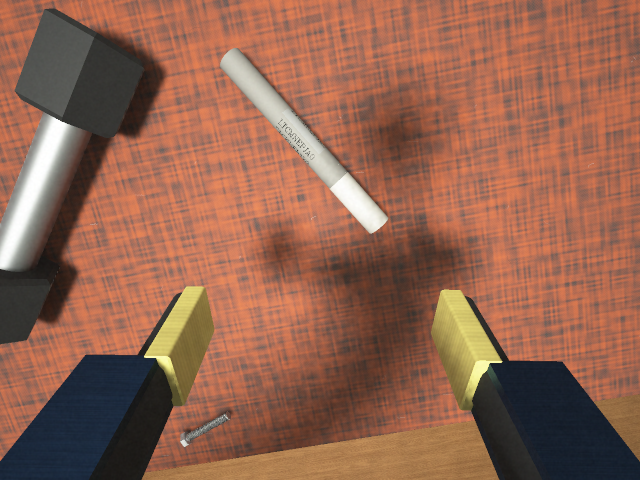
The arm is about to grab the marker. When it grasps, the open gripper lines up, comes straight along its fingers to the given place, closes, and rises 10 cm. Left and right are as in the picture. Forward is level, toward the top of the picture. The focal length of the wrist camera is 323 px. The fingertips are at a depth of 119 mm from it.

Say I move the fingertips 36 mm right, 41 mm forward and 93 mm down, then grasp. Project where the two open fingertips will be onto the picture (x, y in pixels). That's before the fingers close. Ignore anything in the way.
(315, 192) and (446, 193)

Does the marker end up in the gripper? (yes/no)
no
